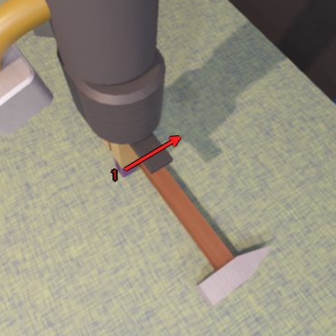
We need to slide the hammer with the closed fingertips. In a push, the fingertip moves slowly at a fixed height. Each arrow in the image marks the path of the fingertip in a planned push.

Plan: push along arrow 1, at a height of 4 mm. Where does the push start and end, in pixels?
From (125, 169) to (178, 137)

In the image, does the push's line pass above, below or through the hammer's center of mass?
Above it

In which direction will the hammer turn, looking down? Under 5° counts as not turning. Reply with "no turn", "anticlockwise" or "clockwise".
clockwise
